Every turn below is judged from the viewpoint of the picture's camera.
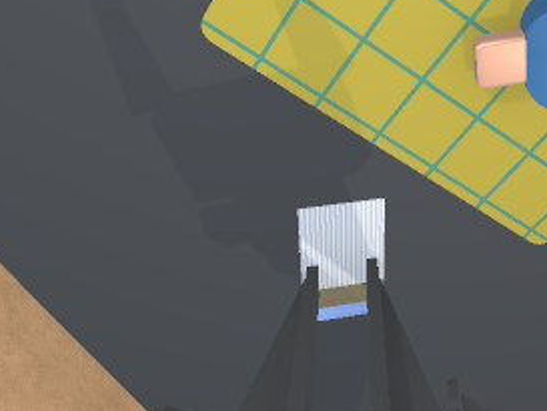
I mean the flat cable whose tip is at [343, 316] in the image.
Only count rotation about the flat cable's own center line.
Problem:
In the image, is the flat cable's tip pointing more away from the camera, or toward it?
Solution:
away
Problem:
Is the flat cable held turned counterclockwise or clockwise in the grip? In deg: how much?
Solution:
15° counterclockwise
